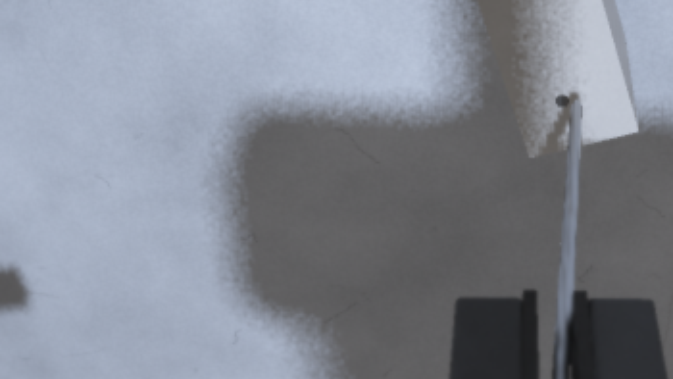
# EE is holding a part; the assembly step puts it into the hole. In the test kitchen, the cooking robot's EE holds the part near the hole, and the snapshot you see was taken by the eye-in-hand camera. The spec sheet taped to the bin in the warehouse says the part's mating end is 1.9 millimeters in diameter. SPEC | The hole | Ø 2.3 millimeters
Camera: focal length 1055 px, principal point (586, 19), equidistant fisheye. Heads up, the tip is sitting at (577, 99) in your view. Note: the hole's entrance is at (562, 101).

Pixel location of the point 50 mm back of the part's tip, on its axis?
(565, 289)

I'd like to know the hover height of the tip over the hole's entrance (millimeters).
4 mm

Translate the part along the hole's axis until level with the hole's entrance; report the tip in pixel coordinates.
(576, 89)

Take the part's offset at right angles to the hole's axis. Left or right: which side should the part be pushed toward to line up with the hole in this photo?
left

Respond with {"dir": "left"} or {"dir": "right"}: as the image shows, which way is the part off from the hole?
{"dir": "right"}

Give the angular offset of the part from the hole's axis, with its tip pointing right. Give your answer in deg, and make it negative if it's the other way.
2

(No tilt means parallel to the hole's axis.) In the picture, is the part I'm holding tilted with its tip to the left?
No

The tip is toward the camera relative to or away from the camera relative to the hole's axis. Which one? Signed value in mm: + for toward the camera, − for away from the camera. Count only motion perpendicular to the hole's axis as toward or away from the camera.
2

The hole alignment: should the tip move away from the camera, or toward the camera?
away

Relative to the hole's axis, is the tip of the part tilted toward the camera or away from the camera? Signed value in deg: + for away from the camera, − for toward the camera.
0

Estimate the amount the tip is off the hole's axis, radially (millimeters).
3 mm
